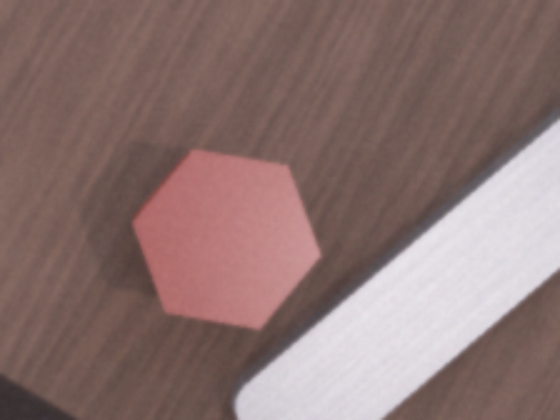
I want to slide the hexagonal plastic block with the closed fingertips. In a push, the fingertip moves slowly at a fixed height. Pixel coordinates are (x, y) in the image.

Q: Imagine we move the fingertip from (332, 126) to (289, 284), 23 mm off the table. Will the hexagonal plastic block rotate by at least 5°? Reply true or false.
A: true
